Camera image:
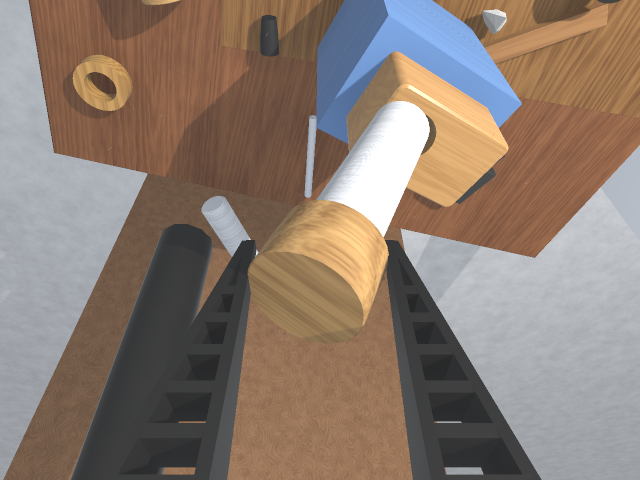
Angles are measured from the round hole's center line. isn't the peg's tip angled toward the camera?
no
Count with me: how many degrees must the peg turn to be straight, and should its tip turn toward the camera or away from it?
12 degrees, toward the camera.
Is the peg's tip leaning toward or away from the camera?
It's leaning away from the camera.
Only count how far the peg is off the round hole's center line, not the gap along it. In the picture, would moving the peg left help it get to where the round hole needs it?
No
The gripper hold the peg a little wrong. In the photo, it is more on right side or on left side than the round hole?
Left side
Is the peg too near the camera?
Yes
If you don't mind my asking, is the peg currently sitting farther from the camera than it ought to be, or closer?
closer
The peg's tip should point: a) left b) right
a
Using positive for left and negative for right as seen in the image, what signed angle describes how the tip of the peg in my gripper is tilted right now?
-19°
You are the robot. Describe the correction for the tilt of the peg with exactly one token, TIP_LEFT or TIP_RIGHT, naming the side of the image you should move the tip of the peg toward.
TIP_LEFT
